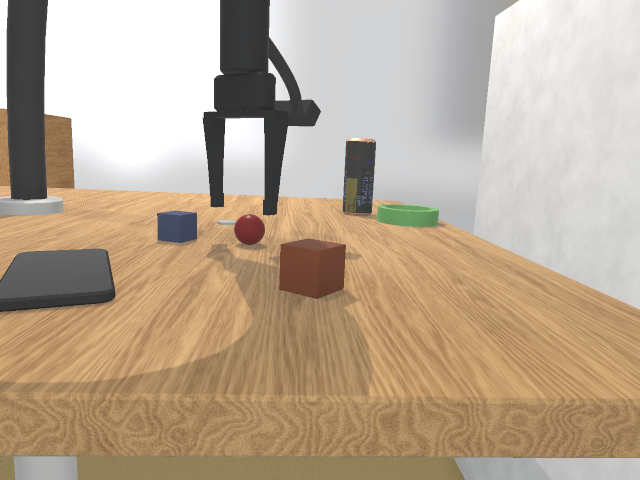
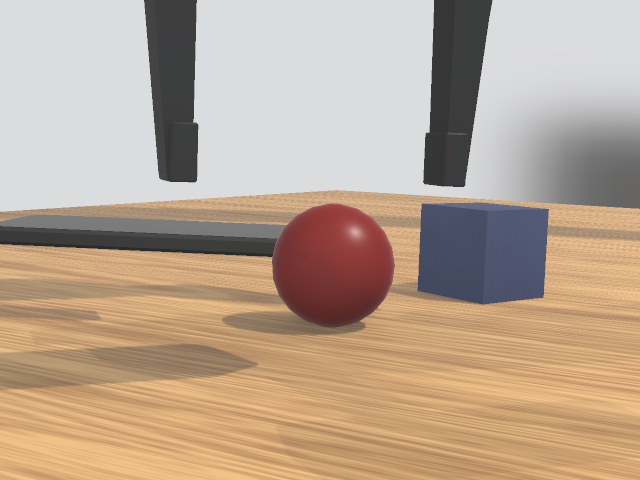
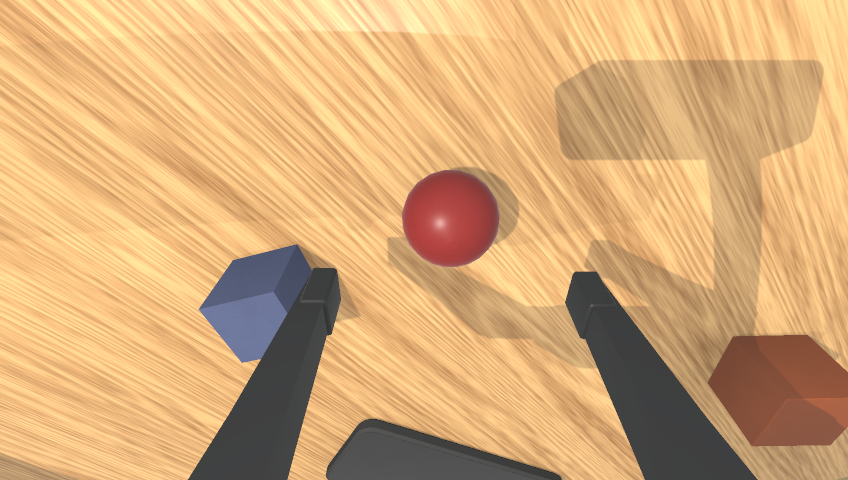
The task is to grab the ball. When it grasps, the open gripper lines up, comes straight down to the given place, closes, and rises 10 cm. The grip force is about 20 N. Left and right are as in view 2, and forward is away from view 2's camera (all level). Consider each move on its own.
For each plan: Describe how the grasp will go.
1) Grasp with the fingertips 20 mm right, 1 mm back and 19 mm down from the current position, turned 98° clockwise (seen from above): A finger catches its edge, and pushes it aside.
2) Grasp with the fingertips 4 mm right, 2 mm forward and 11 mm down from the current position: It slips out of the fingers as they lift.
